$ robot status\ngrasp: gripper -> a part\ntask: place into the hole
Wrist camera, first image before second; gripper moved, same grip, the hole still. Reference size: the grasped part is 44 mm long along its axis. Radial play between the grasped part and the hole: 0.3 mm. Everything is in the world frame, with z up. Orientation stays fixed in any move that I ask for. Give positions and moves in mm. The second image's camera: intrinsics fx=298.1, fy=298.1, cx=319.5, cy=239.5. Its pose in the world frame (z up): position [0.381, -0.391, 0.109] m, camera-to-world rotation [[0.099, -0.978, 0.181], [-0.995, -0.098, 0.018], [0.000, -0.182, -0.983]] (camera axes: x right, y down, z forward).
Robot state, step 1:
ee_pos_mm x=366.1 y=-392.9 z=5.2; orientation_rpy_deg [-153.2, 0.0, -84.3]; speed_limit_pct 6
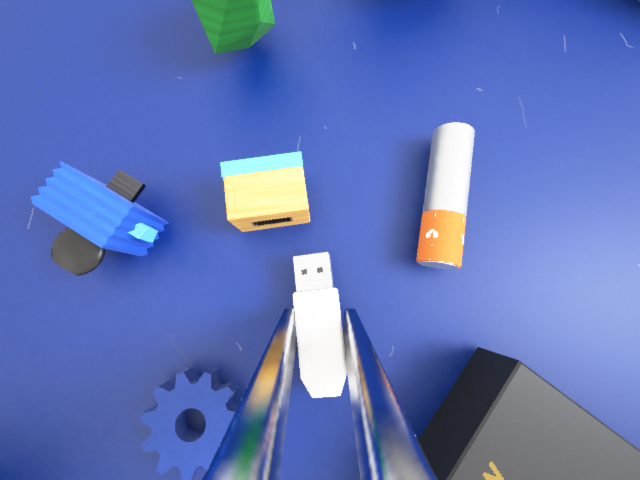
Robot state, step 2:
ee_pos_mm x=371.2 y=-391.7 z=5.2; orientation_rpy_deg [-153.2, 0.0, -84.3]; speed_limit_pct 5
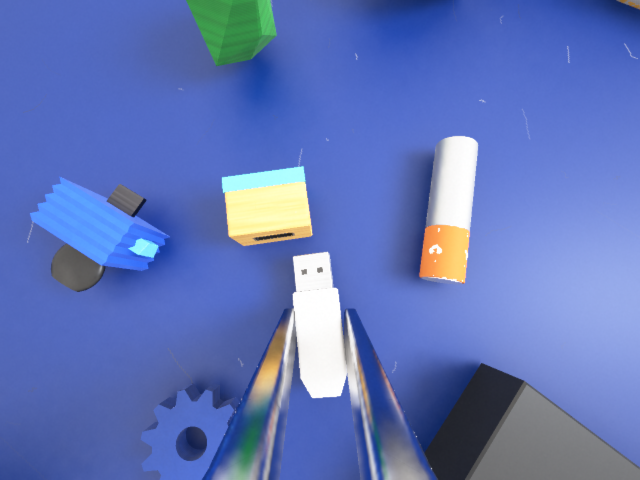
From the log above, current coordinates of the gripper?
x=371.2 y=-391.7 z=5.2
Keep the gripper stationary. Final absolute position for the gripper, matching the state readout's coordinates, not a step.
x=371.2 y=-391.7 z=5.2
